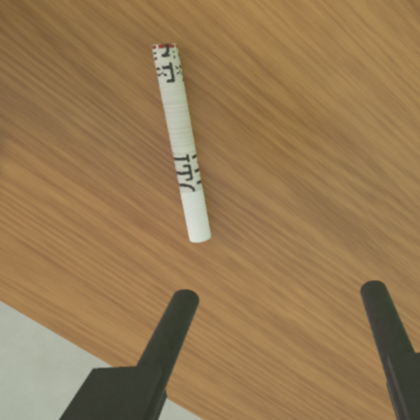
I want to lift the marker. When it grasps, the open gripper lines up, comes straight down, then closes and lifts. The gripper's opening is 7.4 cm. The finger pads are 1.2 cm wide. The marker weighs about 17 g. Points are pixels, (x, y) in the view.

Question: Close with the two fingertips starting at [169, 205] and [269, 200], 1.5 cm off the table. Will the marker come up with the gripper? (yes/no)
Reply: no
